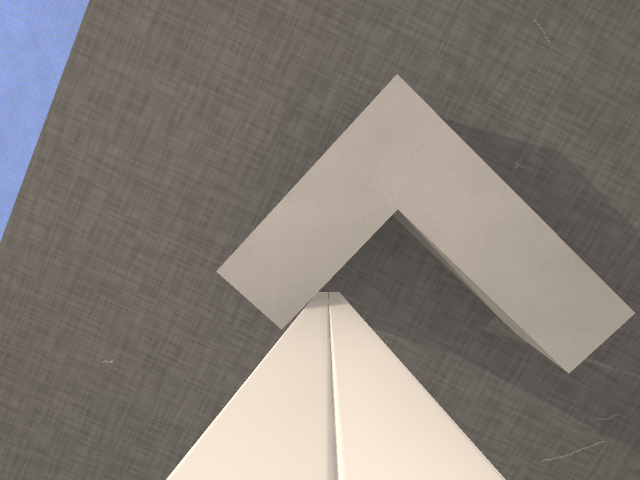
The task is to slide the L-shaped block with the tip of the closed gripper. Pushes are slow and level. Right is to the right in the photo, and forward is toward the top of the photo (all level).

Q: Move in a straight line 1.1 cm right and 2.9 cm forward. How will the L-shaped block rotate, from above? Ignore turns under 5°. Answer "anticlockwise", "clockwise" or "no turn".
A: clockwise
